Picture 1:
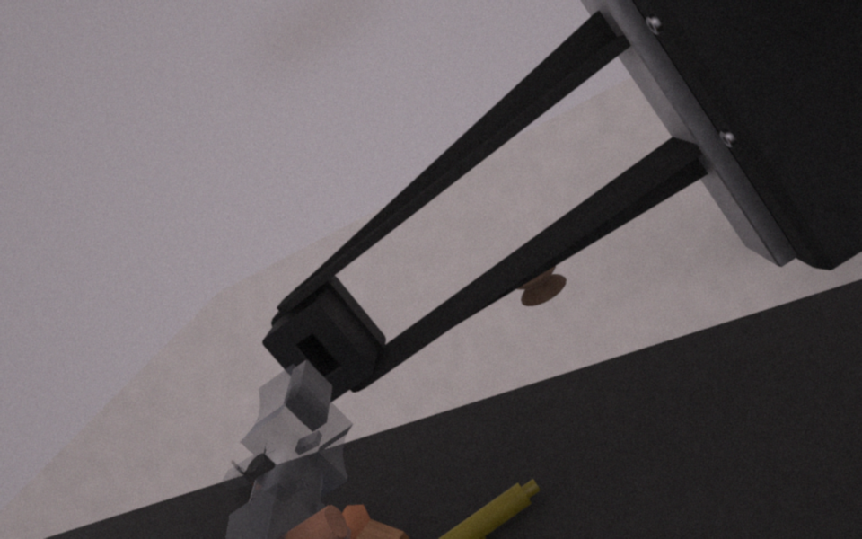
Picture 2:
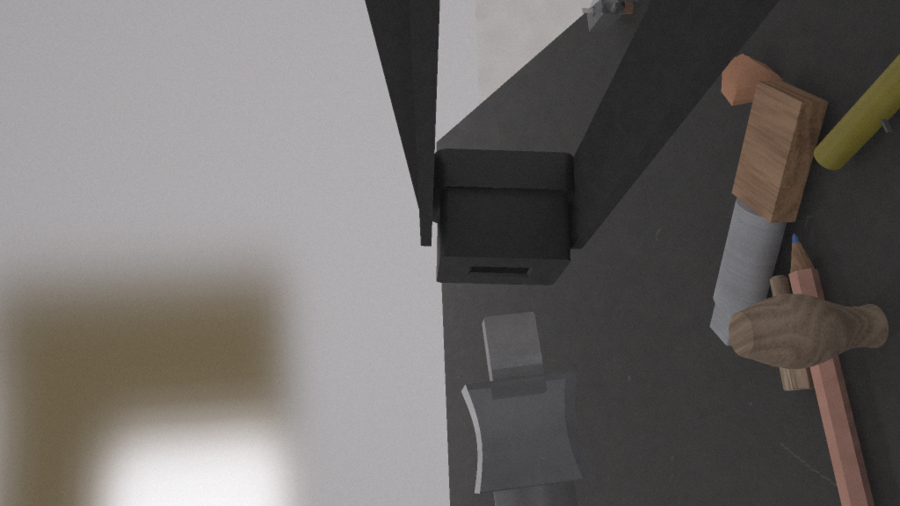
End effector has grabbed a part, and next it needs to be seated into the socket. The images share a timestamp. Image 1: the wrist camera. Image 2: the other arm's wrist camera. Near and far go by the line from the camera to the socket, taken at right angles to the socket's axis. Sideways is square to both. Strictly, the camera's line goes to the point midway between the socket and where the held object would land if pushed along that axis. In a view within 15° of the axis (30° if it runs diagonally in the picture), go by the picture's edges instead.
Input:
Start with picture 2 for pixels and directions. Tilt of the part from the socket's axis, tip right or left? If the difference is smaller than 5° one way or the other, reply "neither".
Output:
Left

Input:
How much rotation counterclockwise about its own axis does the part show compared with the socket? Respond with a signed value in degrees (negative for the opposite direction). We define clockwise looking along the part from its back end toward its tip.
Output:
0
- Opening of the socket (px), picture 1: (318,356)
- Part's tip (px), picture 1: (313,377)
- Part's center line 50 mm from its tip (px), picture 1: (285,507)
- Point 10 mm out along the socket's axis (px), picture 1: (310,371)
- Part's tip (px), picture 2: (507,316)
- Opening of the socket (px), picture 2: (500,271)
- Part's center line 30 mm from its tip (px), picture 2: (529,457)
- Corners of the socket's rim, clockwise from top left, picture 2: (473,267), (530,268), (526,276), (470,274)
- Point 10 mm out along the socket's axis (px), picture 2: (500,315)
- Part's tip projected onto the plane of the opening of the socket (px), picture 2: (506,272)
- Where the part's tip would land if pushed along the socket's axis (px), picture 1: (320,361)

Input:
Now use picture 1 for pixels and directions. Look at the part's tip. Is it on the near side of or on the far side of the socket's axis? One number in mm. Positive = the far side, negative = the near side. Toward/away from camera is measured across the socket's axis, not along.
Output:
+1.2

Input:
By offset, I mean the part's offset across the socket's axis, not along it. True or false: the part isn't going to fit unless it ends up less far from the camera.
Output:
True
